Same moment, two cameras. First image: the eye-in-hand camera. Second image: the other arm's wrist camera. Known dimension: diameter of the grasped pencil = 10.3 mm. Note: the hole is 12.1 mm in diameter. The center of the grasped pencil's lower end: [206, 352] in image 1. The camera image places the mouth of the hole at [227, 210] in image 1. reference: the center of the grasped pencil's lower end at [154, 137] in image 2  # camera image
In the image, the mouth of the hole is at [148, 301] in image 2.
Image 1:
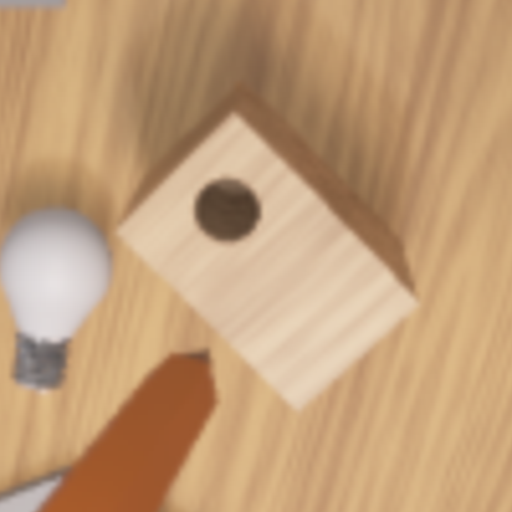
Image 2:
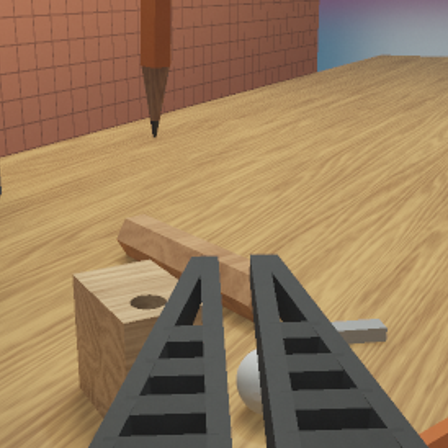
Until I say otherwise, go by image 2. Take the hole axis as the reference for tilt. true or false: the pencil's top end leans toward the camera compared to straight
true

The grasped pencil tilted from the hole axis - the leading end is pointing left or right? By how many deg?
left, 2 degrees

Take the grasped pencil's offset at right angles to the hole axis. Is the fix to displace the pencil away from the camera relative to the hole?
No

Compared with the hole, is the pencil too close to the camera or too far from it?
Too far

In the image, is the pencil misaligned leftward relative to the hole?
No

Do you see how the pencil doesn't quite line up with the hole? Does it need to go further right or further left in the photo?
It needs to go further left.
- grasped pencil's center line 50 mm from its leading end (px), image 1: [143, 444]
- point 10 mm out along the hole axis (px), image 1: [224, 223]
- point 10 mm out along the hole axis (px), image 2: [147, 273]
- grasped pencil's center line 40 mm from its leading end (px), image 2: [156, 8]
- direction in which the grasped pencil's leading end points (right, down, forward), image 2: [-0.03, 0.91, 0.41]
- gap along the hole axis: 52.7 mm
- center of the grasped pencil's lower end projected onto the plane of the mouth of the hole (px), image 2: [159, 292]
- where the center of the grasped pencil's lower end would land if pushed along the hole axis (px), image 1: [223, 258]
